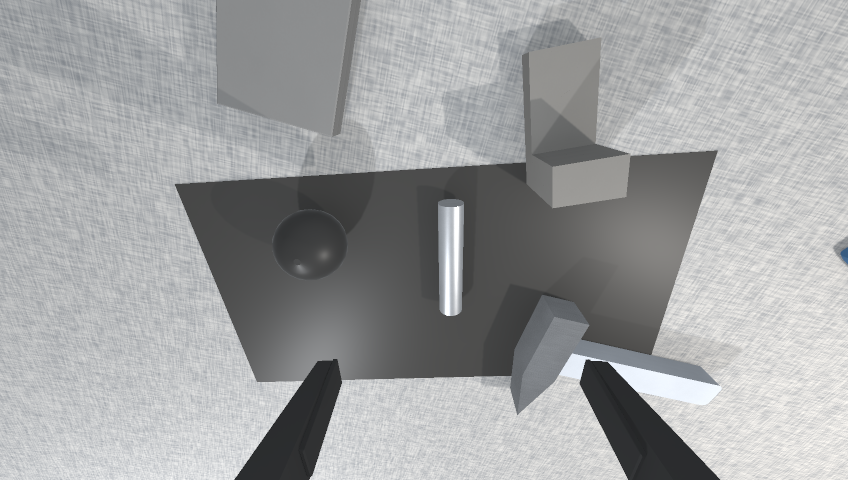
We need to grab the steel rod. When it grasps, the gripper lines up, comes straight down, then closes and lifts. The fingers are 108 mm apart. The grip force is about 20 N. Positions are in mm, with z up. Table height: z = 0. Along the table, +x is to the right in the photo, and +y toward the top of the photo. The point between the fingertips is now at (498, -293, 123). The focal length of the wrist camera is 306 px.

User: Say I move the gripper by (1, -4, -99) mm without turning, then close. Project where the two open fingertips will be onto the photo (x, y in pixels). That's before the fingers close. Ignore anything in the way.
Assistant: (378, 268) and (523, 267)

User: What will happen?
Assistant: The fingers miss it, and close on air.
